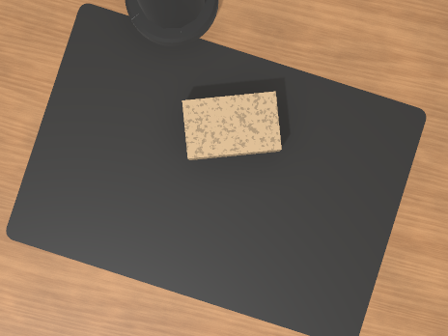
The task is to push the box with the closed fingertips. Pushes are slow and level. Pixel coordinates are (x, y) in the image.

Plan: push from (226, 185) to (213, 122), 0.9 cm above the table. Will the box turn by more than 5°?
Yes
